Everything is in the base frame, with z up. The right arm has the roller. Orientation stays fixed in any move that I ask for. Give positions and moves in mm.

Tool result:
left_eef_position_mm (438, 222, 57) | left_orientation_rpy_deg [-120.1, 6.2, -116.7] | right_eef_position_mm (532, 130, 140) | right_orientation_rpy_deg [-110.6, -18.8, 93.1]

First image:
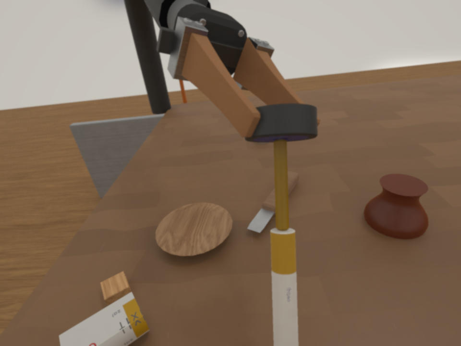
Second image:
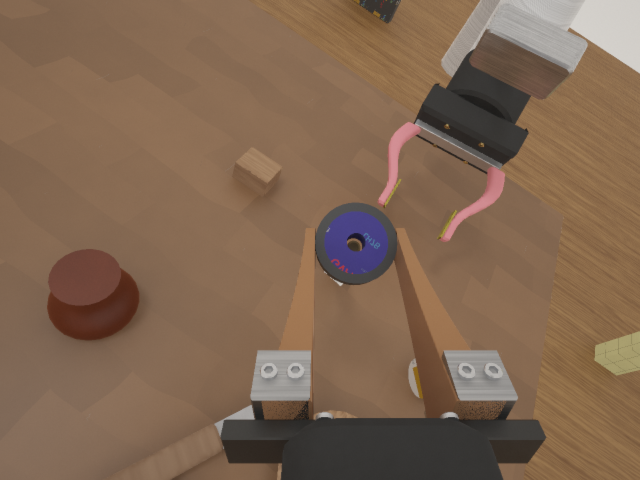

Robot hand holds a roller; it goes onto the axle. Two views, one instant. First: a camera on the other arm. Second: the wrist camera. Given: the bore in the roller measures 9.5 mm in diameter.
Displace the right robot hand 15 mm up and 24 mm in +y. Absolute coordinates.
(532, 154, 155)
